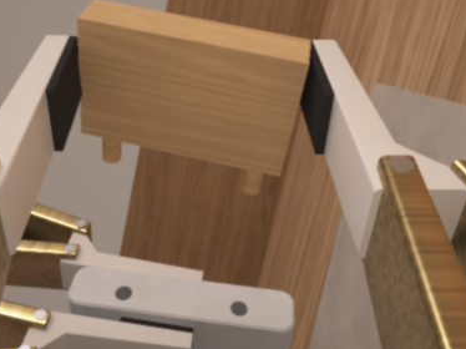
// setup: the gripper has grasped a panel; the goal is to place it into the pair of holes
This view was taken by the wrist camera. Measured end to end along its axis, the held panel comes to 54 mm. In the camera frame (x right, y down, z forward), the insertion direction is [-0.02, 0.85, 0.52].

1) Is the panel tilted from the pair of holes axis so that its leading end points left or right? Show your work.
Leading end at (179, 173)
50 mm back along its center line: (194, 40)
If it were straight, that would be at (180, 32)
The difference has a component of 14.2 px right
At about 3.68 px/mm, that's 14.2 / 3.68 = 3.9 mm
Its back end leans asin(3.9 / 50) = 4° that way, so its leading end points left
Final answer: Left
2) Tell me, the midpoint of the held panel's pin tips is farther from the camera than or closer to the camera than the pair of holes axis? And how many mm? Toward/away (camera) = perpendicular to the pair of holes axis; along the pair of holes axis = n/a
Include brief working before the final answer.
Leading end at (179, 173), pair of holes at (180, 300)
Gap along the axis ≈ 66.9 mm
Pushed straight in, it lands at (179, 307)
Its miss has a component of 6.9 px closer to the camera
Scale that way ≈ 2.2 px/mm
Offset = 6.9 / 2.2 = 3.1 mm
Final answer: 3.1 mm closer
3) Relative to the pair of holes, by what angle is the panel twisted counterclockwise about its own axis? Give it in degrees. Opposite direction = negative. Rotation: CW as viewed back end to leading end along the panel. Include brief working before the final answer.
Across its leading end, its midline runs from (103, 156) to (258, 191)
Matched to the pair of holes, that would run from (101, 160) to (259, 187)
So it's rolled about 4° clockwise
Final answer: -4
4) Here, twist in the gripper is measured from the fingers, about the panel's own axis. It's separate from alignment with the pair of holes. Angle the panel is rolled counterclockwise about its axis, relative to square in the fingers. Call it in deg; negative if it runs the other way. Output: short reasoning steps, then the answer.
Across its leading end, its midline runs from (103, 156) to (258, 191)
Square in the fingers, that would run from (98, 168) to (259, 179)
So it's rolled about 12° clockwise
Final answer: -12
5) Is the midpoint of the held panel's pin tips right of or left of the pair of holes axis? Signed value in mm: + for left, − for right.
0.6
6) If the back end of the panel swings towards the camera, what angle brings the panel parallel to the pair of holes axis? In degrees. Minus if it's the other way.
-4
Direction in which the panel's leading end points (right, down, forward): [-0.10, 0.81, 0.58]
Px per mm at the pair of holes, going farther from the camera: 2.2
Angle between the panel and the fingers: 86°
